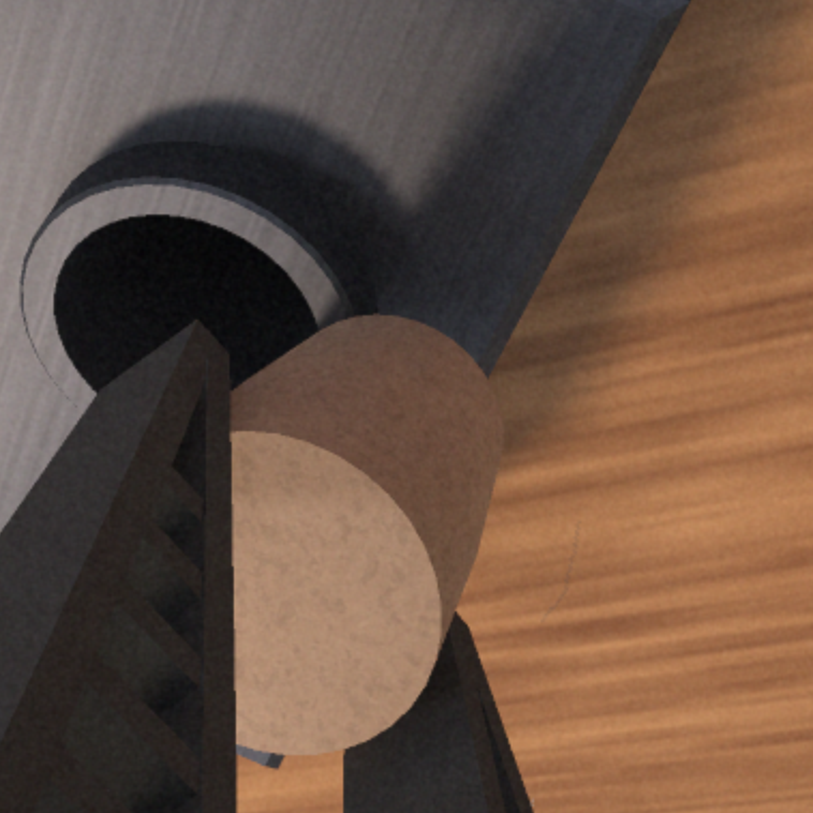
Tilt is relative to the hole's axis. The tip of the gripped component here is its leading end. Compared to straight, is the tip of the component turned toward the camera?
No
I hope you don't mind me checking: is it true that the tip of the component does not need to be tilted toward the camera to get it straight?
No
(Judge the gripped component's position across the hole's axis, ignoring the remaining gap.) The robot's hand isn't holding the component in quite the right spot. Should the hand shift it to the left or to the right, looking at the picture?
It should shift it to the left.
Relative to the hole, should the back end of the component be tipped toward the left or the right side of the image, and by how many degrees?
Toward the right side, 8 degrees
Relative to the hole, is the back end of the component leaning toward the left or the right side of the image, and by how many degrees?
Toward the left side, 8 degrees
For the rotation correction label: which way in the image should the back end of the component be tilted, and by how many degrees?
Right, 8°
